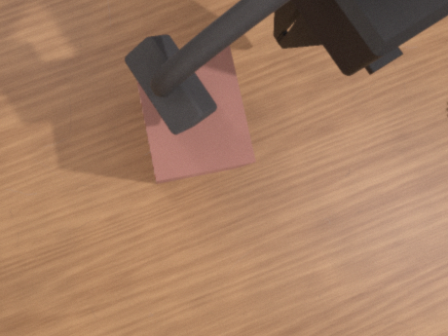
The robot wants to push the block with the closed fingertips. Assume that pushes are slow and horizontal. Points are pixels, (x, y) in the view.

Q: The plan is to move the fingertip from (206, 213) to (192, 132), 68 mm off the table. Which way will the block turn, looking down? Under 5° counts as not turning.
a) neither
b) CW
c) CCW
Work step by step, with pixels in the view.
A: In the view, it goes mostly up.
The center of mass is at (189, 120). Projected to the push's height, it's at (191, 115).
The push's line passes through the center of mass.
Pushing up, through the center of mass, slides it with almost no turn.
Answer: a
